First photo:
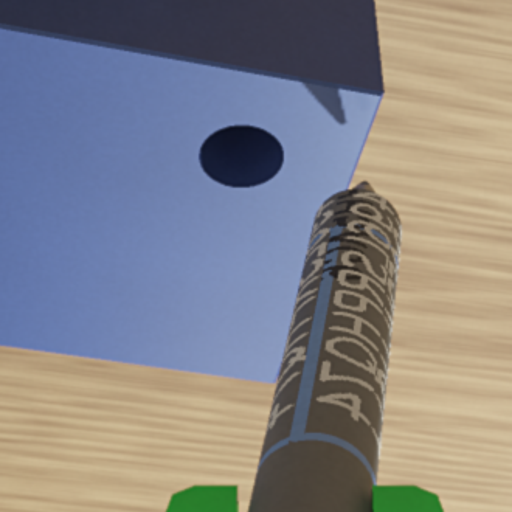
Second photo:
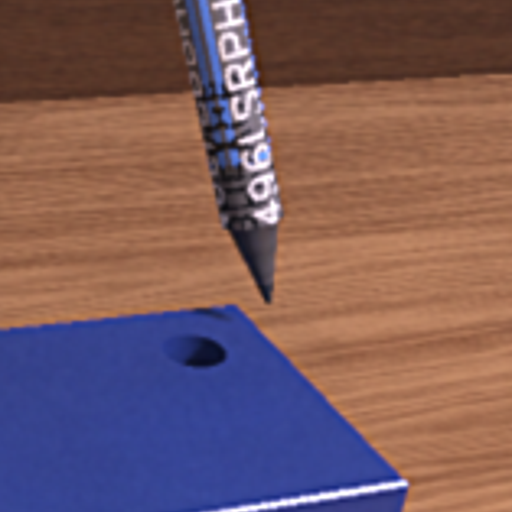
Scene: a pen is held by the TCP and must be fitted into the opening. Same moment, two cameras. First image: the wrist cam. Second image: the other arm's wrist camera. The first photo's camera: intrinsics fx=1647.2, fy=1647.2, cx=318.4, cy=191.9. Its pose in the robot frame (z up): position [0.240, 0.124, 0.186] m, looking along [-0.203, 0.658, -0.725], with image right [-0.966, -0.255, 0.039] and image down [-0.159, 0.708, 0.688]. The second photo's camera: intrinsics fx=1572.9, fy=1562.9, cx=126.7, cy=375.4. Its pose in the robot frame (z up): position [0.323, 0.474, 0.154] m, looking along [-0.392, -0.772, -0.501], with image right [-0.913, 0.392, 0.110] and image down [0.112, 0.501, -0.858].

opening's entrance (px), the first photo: (241, 156)
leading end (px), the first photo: (364, 184)
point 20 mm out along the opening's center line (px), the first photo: (242, 265)
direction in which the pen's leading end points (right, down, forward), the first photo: [0.09, -0.37, 0.92]
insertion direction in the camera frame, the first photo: [-0.04, -0.69, 0.72]
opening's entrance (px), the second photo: (194, 350)
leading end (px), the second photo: (269, 303)
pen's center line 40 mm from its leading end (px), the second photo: (223, 80)
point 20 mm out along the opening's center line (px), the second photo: (210, 246)
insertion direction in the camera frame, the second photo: [-0.11, 0.86, 0.50]
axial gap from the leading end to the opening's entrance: 5.7 mm
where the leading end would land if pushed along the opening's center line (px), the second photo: (264, 331)
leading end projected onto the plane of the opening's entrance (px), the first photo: (362, 155)

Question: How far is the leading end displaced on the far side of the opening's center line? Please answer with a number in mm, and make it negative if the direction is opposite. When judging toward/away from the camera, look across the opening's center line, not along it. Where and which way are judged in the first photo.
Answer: 0.7

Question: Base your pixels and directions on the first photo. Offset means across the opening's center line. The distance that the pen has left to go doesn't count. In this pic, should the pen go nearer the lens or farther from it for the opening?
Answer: Nearer

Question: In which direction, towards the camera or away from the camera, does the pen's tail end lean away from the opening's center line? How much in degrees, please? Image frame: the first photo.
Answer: towards, 22 degrees

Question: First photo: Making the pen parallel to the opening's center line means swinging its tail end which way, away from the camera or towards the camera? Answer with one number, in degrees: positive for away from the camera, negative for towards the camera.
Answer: 22

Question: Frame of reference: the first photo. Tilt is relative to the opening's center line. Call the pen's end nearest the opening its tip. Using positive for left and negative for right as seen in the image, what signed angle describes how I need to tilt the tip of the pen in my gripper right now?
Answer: 6°

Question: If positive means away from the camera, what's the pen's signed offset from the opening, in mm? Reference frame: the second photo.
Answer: +11.3 mm
